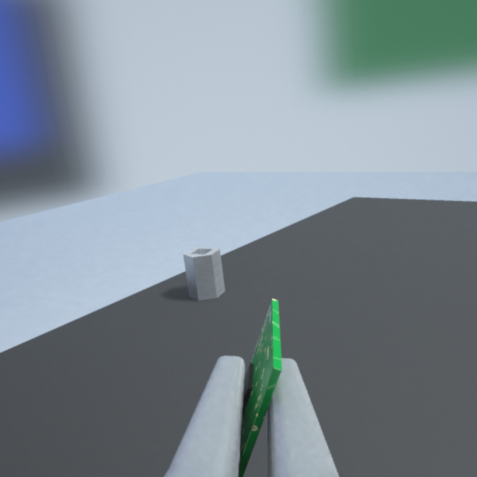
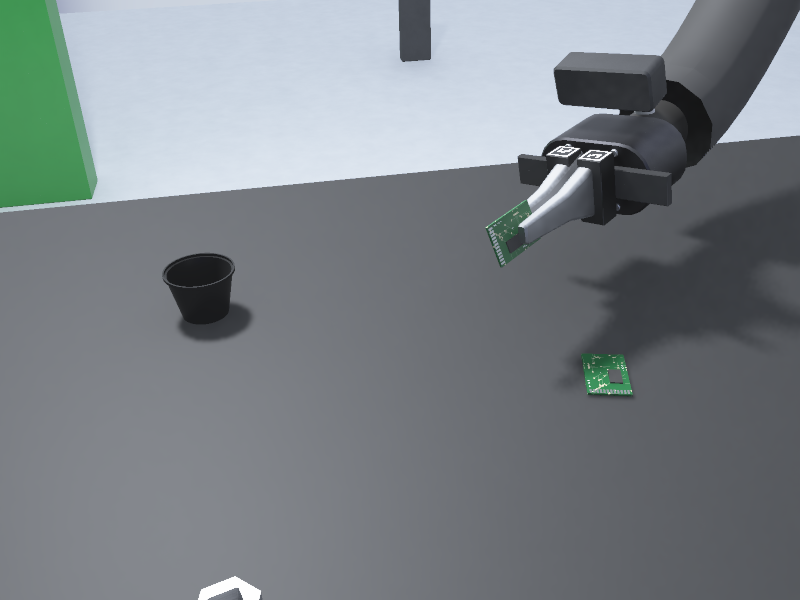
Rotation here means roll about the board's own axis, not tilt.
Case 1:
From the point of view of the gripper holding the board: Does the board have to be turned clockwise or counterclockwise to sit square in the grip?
Counterclockwise
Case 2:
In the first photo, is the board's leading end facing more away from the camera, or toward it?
Away
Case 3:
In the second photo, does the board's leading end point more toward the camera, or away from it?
Toward
